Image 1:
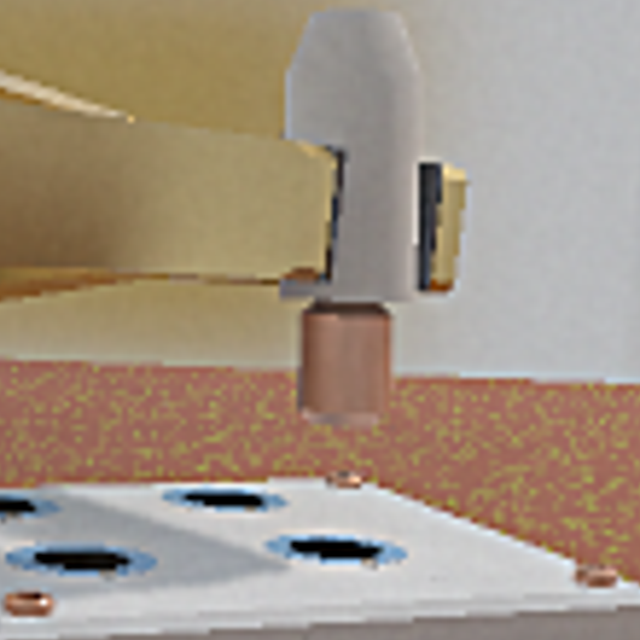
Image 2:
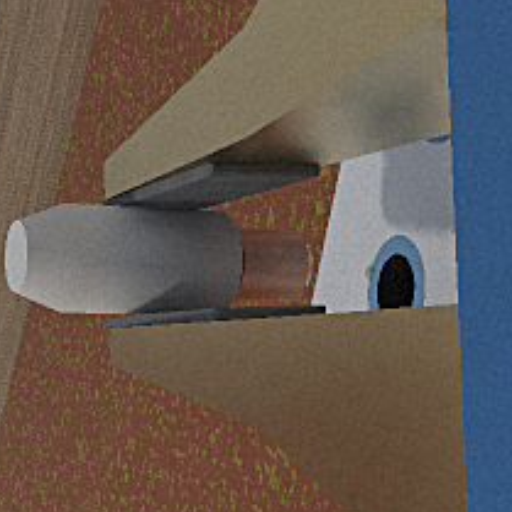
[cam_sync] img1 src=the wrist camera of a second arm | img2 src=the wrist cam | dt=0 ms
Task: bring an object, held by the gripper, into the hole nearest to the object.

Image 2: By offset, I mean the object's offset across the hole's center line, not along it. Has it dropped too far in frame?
No
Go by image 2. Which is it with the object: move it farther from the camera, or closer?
Move it closer to the camera, 3 mm.
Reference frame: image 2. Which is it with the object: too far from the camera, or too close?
Too far from the camera, 3 mm.
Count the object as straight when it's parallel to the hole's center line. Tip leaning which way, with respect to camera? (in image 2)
Away from the camera.
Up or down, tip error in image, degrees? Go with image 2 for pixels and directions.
Up 1.6°
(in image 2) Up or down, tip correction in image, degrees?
Down 1.6°
